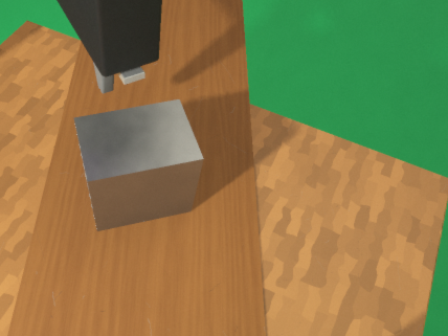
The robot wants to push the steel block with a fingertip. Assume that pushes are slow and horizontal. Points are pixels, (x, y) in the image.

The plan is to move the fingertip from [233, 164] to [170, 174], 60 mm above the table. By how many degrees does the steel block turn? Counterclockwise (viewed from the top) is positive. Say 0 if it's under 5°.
-14
